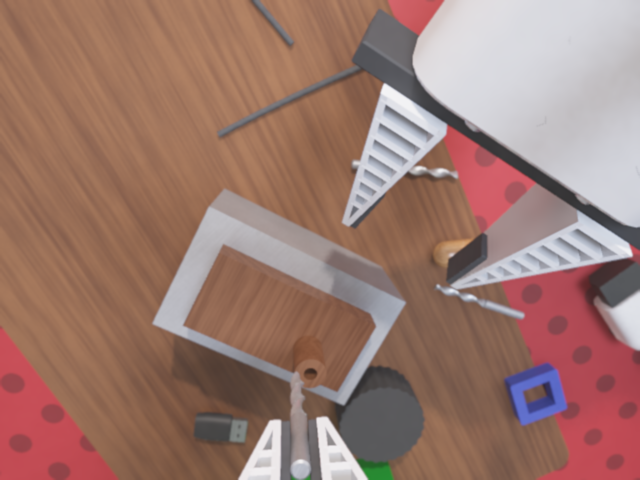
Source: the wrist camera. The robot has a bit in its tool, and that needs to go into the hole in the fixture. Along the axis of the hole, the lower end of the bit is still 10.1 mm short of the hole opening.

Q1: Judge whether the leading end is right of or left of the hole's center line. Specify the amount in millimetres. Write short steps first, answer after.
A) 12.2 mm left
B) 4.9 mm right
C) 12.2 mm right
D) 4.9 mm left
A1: Leading end at [297, 377], hole at [310, 374]
Gap along the axis ≈ 10.1 mm
Pushed straight in, it lands at [296, 362]
Its miss has a component of 13.2 px left
Scale that way ≈ 2.71 px/mm
Offset = 13.2 / 2.71 = 4.9 mm
=> D
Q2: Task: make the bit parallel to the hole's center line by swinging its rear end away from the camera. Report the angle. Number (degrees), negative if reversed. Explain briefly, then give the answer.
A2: If it were straight, the bit would be seen about 31° from end-on
It's seen about 21° from end-on
Its rear end leans 31 - 21 = 10° closer to the camera, so its leading end points farther from the camera
=> +10
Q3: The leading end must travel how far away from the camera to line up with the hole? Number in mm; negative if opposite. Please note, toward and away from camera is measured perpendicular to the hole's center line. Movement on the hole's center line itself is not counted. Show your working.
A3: Leading end at [297, 377], hole at [310, 374]
Gap along the axis ≈ 10.1 mm
Pushed straight in, it lands at [296, 362]
Its miss has a component of 12.4 px closer to the camera
Scale that way ≈ 2.42 px/mm
Offset = 12.4 / 2.42 = 5.1 mm
=> +5.1
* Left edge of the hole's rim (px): [303, 374]
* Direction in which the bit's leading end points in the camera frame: [-0.06, -0.08, 1.00]
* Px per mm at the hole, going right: 2.7
